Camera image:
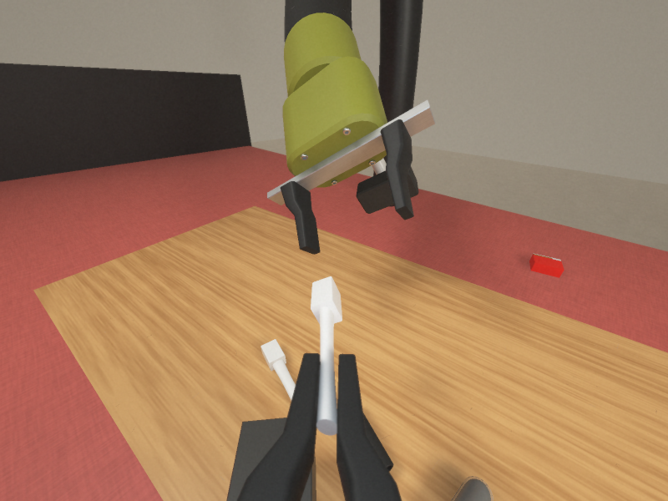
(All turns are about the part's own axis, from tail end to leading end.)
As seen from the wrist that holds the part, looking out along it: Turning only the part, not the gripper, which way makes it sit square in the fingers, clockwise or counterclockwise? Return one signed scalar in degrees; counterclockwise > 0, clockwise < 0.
-21
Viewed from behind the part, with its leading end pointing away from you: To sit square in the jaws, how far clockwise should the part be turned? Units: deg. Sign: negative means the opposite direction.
21
